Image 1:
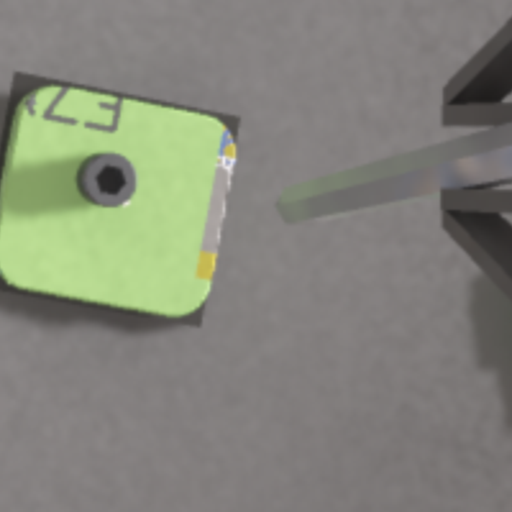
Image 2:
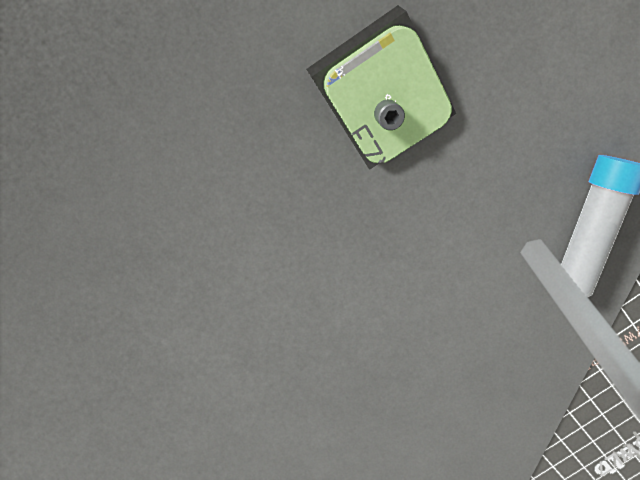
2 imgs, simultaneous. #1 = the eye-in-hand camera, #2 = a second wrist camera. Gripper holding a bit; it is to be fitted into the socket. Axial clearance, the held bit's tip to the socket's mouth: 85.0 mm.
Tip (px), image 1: (294, 206)
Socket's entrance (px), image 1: (110, 180)
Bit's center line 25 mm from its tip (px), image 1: (381, 185)
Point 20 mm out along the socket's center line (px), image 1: (141, 184)
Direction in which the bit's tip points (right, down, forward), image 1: [-0.09, 0.12, 0.99]
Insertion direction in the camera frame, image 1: [-0.13, 0.00, 0.99]
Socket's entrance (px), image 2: (392, 117)
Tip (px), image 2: (532, 248)
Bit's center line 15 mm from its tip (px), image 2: (579, 310)
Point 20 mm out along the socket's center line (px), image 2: (411, 135)
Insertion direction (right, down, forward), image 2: [-0.14, -0.47, 0.87]
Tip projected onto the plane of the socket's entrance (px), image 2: (392, 117)
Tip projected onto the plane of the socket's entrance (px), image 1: (110, 180)

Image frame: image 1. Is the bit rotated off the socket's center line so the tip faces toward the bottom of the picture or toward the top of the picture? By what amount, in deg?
Down, 7°

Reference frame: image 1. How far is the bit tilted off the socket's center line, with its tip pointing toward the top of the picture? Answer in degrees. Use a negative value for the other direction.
-7

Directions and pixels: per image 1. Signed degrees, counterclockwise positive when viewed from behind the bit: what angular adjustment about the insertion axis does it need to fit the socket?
-10

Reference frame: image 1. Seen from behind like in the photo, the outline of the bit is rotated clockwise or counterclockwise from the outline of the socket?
counterclockwise
